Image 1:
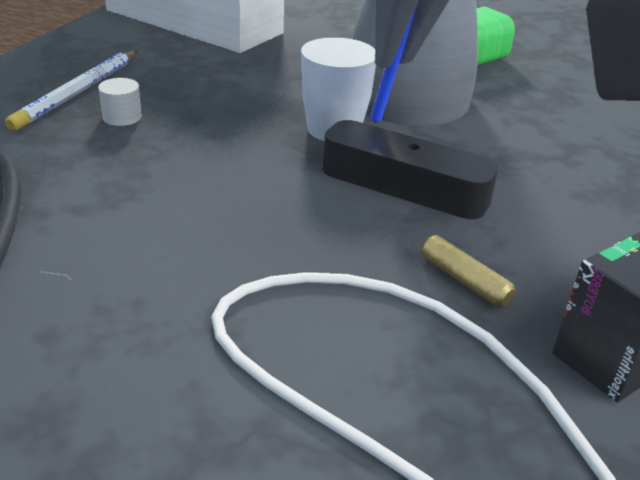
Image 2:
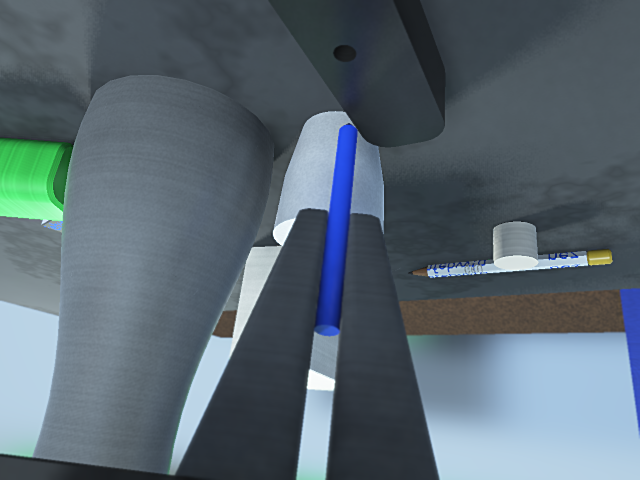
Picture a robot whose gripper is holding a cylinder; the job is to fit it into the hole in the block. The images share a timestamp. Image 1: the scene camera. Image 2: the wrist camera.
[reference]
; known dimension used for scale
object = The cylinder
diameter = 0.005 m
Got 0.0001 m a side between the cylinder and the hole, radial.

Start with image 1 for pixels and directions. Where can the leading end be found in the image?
[374, 122]
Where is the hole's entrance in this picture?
[413, 146]
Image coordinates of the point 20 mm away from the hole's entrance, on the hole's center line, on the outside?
[419, 104]
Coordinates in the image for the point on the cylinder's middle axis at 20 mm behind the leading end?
[385, 86]
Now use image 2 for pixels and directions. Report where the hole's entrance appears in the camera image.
[344, 53]
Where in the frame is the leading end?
[349, 124]
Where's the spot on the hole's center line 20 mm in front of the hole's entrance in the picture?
[336, 127]
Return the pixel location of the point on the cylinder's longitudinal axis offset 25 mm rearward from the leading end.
[341, 194]
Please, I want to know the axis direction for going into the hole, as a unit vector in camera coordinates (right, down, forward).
[0.11, -0.92, 0.38]
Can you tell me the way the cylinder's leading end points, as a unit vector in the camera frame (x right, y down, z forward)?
[0.11, -0.81, 0.58]
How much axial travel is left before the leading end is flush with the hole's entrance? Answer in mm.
1 mm
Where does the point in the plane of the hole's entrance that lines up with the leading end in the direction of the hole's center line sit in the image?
[349, 120]
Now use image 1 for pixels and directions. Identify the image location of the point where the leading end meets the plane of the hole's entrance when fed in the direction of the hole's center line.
[374, 125]
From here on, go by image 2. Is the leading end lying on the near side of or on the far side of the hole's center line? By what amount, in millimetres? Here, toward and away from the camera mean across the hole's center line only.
24 mm to the far side
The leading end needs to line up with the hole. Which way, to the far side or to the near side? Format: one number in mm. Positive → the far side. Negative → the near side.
-24
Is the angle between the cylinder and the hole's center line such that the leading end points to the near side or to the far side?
Far side
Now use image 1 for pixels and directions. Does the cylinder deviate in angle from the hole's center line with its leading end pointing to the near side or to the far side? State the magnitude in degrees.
10° to the far side
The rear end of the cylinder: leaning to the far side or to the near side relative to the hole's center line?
Near side
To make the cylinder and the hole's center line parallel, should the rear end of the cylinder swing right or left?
Left
